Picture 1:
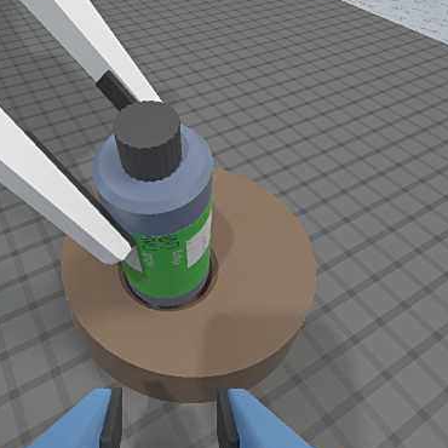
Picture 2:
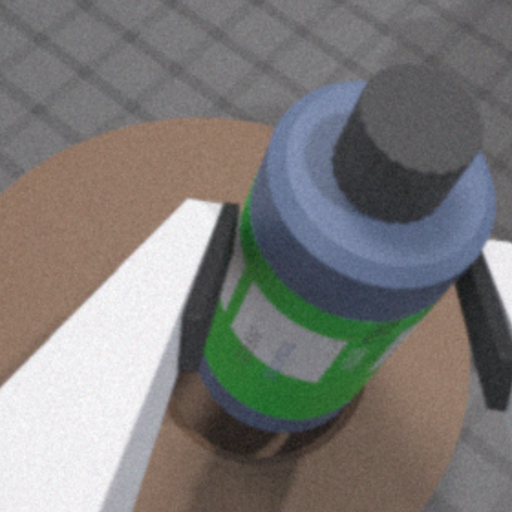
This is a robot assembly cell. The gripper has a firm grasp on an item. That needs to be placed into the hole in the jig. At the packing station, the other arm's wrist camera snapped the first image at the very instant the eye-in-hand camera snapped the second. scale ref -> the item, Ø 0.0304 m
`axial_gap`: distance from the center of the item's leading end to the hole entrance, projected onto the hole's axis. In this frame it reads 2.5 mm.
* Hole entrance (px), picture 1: [168, 264]
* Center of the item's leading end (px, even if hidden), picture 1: [167, 267]
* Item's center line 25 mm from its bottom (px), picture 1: [162, 232]
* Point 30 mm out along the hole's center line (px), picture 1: [169, 211]
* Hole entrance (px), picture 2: [262, 361]
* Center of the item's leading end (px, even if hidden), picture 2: [277, 352]
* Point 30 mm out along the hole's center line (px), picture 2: [269, 286]
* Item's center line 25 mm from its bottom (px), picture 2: [313, 294]
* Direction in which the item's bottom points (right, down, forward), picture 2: [-0.28, 0.46, 0.84]
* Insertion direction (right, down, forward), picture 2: [-0.11, 0.48, 0.87]
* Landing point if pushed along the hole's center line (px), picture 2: [276, 357]
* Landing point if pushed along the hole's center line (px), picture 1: [167, 270]
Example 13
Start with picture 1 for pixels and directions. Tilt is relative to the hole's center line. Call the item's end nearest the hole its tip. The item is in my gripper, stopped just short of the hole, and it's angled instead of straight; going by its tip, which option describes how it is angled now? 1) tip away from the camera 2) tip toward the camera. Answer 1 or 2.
1
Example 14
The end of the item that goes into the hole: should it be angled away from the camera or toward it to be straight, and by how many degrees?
Toward the camera, 9°
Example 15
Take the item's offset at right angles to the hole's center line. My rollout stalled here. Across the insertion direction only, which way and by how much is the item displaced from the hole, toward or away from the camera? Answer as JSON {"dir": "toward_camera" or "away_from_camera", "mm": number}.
{"dir": "toward_camera", "mm": 2.6}
